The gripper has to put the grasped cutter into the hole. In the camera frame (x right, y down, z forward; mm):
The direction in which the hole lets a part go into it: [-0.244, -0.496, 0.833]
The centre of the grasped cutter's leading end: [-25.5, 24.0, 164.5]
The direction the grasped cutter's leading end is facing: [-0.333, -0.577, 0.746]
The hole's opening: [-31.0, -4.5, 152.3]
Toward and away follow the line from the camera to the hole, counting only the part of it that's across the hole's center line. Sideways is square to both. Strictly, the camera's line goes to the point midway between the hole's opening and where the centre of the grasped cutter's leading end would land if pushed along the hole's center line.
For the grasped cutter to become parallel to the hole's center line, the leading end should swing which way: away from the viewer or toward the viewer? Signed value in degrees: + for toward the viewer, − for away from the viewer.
-6.9
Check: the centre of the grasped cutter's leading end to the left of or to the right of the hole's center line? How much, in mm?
2.8 mm right
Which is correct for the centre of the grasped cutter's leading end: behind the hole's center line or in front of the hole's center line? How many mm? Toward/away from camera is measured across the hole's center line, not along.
30.8 mm behind
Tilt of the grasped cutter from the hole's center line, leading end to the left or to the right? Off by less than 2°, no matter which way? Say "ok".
left
